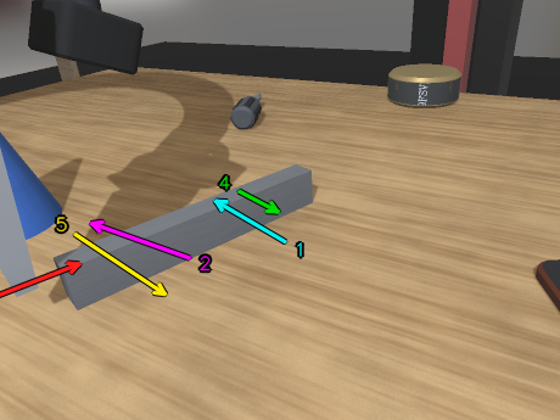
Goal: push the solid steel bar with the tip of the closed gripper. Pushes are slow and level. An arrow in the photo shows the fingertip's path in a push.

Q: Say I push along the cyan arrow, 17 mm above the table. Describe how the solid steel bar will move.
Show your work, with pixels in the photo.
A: The push goes from (284, 241) to (216, 201).
In the photo, it goes mostly left.
The center of mass is at (204, 225). Projected to the push's height, it's at (203, 220).
The push's line passes above the center of mass.
Pushing left, above the center of mass, turns it counterclockwise.
Answer: It slides, and turns counterclockwise by about 20° (seen from above).
